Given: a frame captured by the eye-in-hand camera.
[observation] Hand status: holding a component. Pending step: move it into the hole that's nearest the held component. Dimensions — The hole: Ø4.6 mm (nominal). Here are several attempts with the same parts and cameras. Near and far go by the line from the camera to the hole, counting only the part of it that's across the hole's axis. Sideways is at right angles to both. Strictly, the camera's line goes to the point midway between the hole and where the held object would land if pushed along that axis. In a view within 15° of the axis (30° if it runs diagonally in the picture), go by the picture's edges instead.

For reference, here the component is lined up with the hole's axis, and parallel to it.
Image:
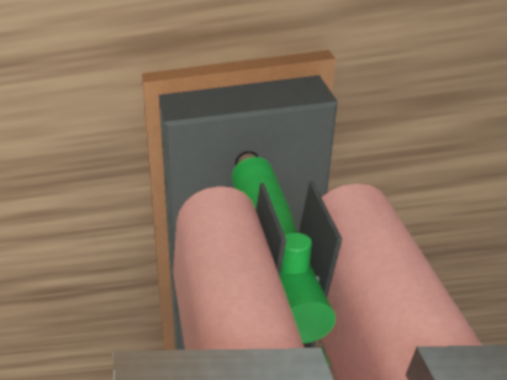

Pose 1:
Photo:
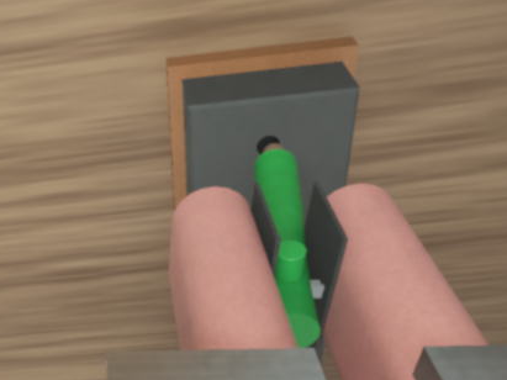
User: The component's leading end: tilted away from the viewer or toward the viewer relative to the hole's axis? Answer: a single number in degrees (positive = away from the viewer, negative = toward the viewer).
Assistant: -1
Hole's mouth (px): (268, 146)
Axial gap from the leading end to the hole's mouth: 5 mm

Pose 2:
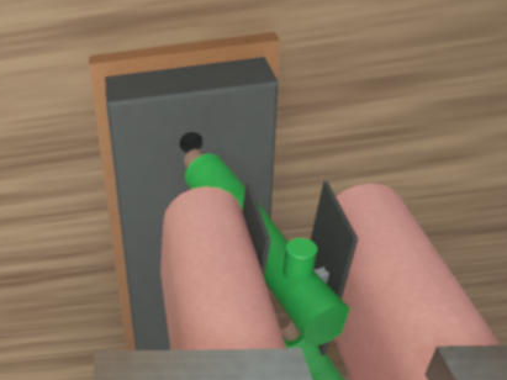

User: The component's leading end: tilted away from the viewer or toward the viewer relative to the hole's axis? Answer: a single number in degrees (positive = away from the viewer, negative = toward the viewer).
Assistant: -10
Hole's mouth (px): (191, 142)
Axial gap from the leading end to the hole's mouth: 4 mm

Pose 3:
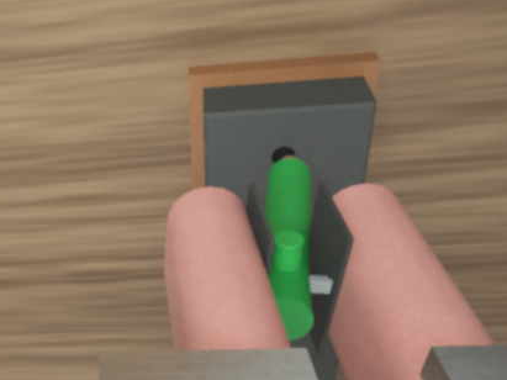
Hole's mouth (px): (283, 156)
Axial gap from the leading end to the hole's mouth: 5 mm

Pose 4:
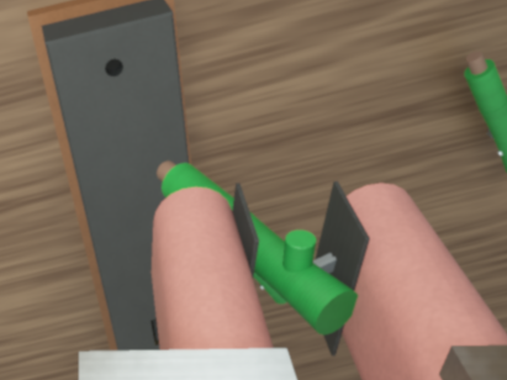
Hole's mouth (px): (114, 67)
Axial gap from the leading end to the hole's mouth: 53 mm

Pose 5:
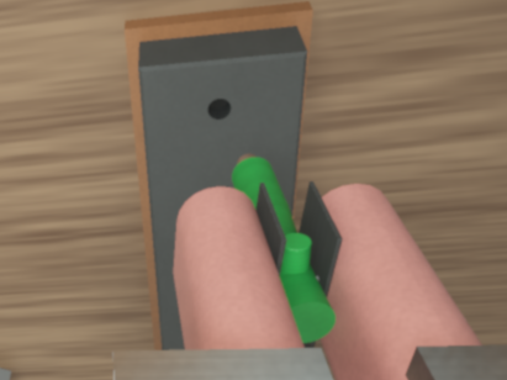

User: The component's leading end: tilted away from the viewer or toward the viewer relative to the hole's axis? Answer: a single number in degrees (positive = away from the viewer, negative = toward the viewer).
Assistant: 2
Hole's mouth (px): (219, 109)
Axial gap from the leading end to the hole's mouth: 11 mm

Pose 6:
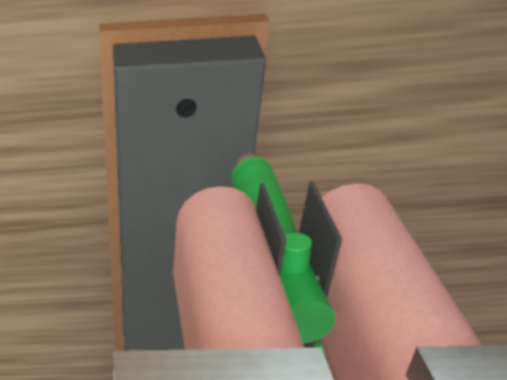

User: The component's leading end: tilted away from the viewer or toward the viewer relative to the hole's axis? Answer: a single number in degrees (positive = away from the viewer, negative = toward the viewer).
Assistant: 2
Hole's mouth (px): (186, 108)
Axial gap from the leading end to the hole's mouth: 23 mm

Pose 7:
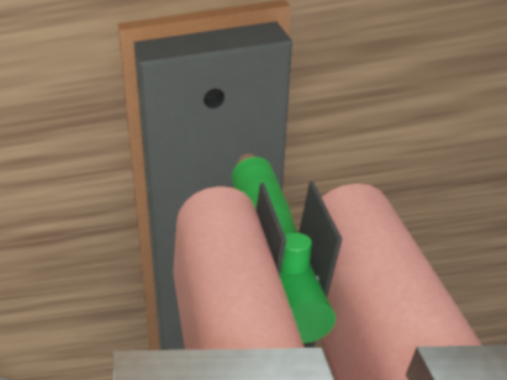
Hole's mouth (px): (214, 98)
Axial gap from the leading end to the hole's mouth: 22 mm
